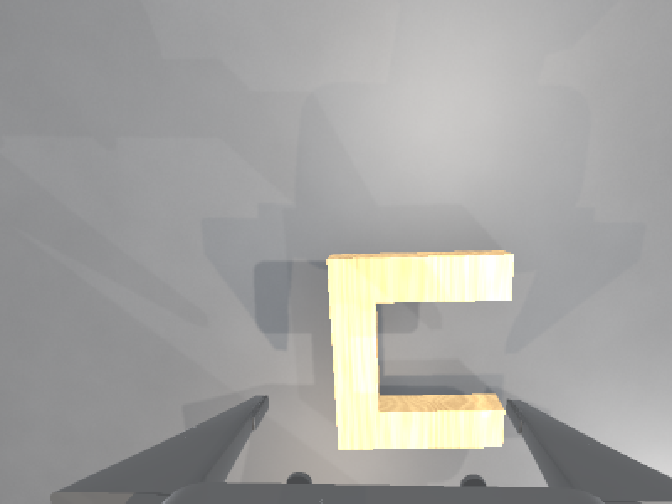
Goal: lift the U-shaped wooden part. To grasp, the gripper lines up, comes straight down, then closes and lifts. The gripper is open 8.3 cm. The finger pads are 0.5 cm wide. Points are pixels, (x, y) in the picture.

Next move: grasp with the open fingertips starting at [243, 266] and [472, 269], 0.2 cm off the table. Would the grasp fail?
Yes
